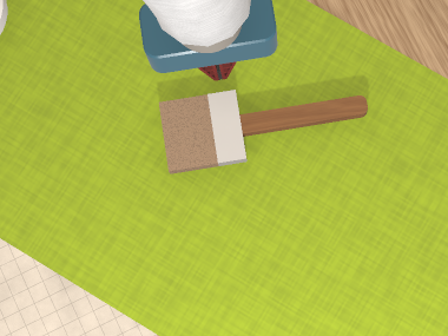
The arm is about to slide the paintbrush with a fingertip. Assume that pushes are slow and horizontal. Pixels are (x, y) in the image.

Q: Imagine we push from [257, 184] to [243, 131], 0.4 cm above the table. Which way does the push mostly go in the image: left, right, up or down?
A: up

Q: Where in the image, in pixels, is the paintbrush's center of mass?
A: [238, 126]

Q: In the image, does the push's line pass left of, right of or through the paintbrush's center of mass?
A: Through it

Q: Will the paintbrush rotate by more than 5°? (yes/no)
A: no
